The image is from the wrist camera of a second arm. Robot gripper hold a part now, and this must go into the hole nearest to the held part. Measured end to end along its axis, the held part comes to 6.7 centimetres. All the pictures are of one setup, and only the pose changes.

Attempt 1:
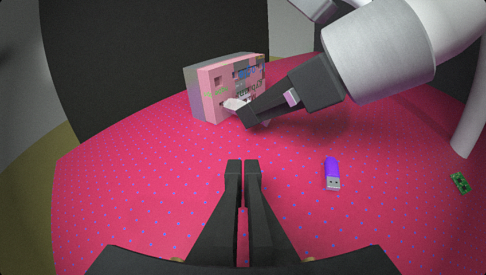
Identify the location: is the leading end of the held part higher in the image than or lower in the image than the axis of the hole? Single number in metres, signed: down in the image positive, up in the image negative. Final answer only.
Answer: -0.002
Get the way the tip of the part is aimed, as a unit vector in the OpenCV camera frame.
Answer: [-0.79, -0.32, 0.53]

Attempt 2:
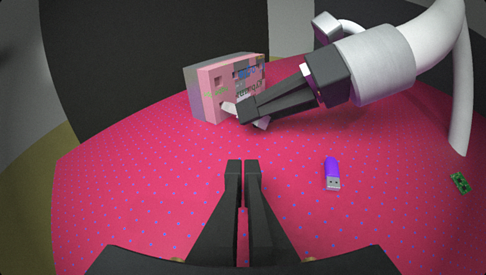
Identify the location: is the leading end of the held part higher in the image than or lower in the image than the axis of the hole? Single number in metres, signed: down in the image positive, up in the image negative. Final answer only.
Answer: 0.001
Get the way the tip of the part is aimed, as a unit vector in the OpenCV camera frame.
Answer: [-0.74, -0.37, 0.57]

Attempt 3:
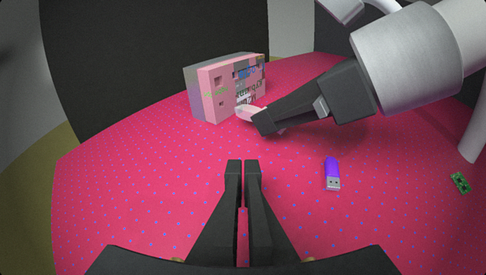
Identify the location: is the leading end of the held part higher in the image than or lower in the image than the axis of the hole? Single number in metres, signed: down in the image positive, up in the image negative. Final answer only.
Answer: 0.000
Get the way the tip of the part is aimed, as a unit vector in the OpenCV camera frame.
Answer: [-0.79, -0.32, 0.53]

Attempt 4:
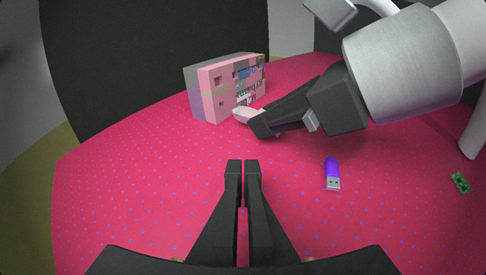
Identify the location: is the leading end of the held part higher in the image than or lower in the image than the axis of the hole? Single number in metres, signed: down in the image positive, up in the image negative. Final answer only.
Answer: 0.004
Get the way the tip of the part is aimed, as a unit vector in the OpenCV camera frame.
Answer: [-0.79, -0.32, 0.53]

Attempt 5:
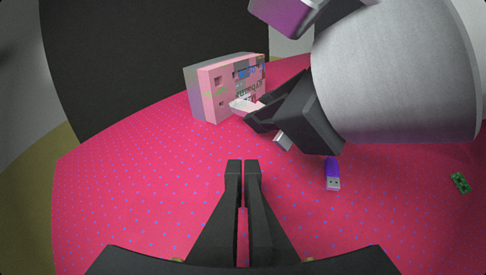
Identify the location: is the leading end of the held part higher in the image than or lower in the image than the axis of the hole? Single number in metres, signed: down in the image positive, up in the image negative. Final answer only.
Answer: -0.003
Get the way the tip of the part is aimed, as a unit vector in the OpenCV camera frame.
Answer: [-0.80, -0.33, 0.51]

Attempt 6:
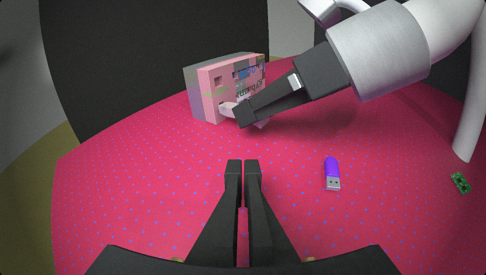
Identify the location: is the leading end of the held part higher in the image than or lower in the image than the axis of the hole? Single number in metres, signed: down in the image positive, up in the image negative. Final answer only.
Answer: 0.003
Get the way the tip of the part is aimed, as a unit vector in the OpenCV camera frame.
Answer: [-0.80, -0.28, 0.53]

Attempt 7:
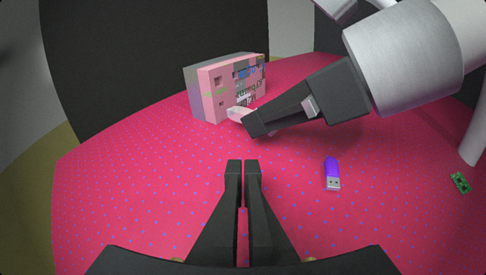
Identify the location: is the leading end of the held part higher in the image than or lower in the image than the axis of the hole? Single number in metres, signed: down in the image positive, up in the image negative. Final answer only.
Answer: 0.005
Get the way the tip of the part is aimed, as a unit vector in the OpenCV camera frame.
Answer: [-0.77, -0.31, 0.56]

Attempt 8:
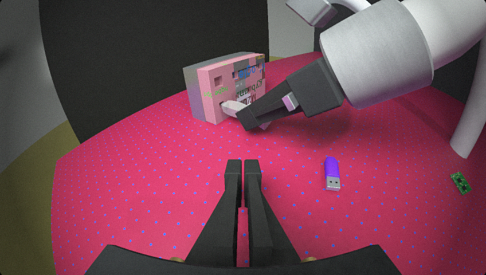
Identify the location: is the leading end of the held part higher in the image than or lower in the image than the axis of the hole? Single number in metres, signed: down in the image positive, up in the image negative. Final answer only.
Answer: 0.000
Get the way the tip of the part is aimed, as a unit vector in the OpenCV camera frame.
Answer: [-0.83, -0.34, 0.44]
